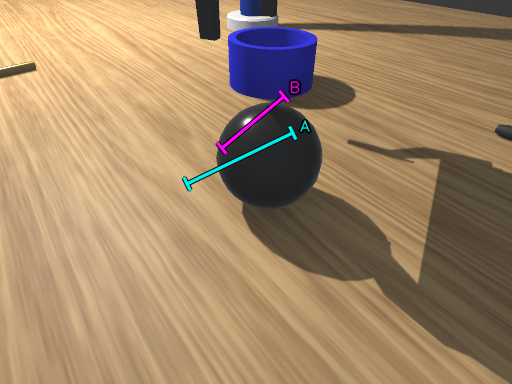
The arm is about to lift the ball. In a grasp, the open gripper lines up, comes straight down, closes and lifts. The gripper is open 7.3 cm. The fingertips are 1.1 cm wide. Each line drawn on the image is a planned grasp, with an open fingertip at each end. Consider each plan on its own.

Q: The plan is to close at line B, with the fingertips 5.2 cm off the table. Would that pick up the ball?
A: No

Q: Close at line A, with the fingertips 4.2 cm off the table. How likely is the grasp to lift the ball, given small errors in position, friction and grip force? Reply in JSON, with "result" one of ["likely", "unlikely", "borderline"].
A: {"result": "unlikely"}

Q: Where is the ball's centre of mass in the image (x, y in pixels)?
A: (269, 156)
